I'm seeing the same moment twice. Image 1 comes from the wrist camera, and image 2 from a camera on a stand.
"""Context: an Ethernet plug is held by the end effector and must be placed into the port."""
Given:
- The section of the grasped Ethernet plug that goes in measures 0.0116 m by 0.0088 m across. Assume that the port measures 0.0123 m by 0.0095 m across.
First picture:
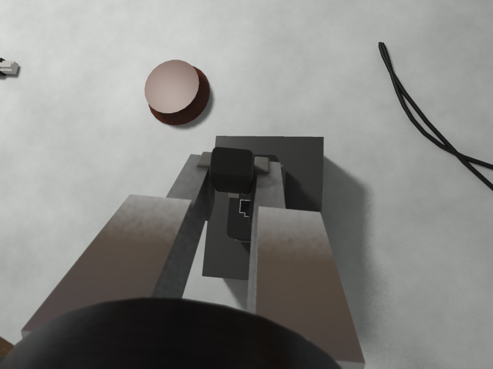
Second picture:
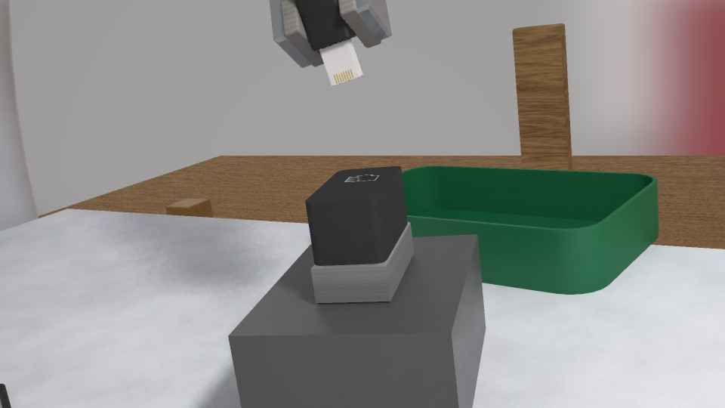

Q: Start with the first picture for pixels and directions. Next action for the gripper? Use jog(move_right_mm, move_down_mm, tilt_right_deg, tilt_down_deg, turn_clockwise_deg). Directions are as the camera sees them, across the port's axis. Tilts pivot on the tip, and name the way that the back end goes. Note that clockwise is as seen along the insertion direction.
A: jog(0.1, 3.9, -12, -1, -1)

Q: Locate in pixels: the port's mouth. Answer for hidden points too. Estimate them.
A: (250, 206)

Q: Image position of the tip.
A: (234, 187)

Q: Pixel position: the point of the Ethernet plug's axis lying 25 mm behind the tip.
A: (233, 176)

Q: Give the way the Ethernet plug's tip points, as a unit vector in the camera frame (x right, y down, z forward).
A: [-0.02, 0.18, 0.98]

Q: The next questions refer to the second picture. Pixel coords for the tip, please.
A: (347, 80)

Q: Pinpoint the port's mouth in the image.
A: (361, 178)

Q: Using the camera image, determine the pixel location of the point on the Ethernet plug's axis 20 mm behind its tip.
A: (330, 31)

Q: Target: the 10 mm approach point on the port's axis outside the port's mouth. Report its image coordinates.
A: (358, 155)

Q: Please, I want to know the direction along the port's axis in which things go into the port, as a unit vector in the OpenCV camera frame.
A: [0.12, 0.96, 0.25]

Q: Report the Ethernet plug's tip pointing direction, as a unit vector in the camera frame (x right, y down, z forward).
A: [0.33, 0.93, 0.18]

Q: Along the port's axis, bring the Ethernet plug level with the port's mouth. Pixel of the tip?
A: (360, 181)

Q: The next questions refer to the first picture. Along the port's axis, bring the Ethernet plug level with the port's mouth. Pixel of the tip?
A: (250, 200)
